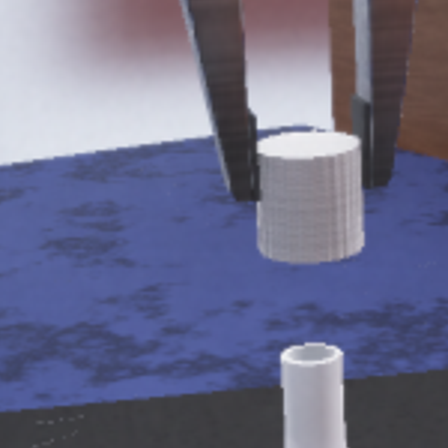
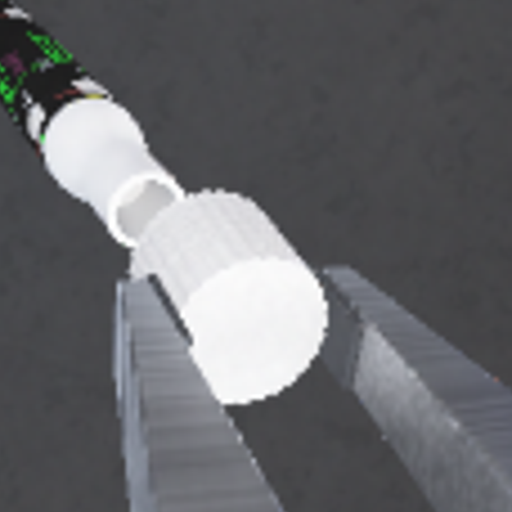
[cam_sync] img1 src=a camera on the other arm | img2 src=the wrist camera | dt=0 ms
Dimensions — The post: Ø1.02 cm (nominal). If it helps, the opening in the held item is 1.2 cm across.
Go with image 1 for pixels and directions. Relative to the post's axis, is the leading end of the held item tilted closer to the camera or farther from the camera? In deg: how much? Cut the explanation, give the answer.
farther, 4°
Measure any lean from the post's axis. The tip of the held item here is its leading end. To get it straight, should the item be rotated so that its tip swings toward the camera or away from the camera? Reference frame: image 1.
Toward the camera
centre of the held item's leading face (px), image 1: (311, 246)
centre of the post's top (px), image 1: (311, 353)
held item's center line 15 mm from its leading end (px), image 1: (307, 157)
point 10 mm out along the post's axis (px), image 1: (308, 296)
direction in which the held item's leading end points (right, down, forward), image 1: [0.03, 0.92, 0.39]
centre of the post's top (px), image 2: (147, 211)
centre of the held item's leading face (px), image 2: (202, 260)
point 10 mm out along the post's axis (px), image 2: (171, 240)
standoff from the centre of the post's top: 18.4 mm
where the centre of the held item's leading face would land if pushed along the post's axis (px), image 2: (155, 206)
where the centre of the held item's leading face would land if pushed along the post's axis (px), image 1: (316, 351)
